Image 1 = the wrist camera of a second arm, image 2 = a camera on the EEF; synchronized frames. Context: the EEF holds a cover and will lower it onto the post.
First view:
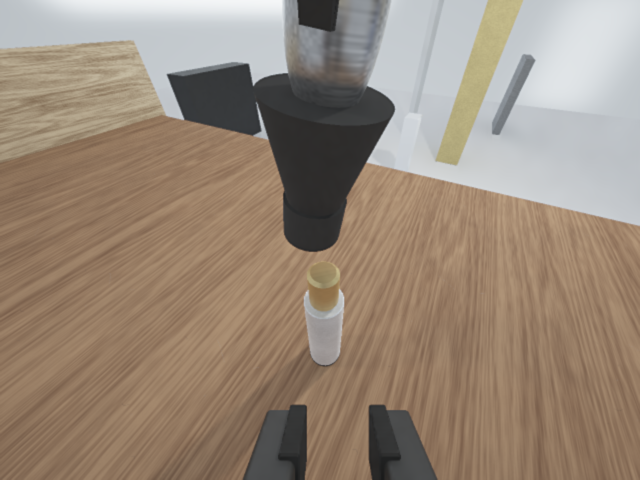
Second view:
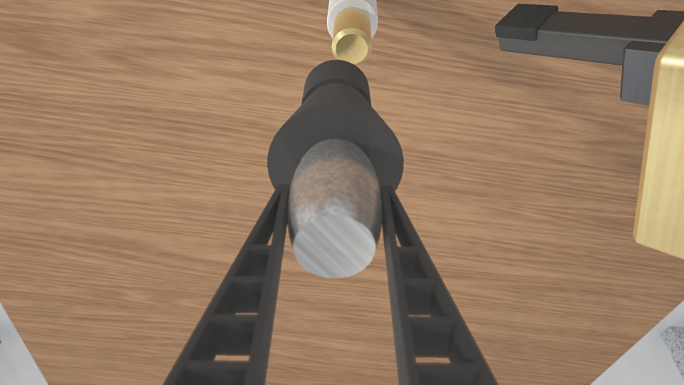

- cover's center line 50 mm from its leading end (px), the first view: [321, 140]
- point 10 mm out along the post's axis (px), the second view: [351, 59]
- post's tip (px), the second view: [351, 49]
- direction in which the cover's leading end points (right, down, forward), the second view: [0.00, -0.57, 0.82]
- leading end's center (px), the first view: [311, 230]
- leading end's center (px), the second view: [336, 91]
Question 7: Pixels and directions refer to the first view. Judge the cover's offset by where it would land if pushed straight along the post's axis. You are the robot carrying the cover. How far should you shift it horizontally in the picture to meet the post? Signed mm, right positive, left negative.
+5.3 mm
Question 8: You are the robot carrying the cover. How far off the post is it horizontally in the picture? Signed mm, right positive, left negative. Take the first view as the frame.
-5.3 mm
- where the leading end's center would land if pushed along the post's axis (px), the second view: [338, 65]
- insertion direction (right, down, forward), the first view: [-0.01, 0.73, 0.68]
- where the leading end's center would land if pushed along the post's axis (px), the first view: [313, 260]
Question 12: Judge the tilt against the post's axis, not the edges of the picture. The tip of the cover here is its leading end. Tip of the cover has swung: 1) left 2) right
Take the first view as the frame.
1
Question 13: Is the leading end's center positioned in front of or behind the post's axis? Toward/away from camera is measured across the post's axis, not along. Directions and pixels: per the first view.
behind
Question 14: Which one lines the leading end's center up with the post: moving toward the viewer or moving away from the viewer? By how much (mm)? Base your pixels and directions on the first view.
toward, 9.2 mm
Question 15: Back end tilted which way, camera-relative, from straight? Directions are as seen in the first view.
Toward the camera.
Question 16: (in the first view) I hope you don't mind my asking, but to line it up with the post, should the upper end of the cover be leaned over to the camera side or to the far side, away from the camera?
Far side
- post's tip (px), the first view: [323, 272]
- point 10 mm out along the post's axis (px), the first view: [323, 260]
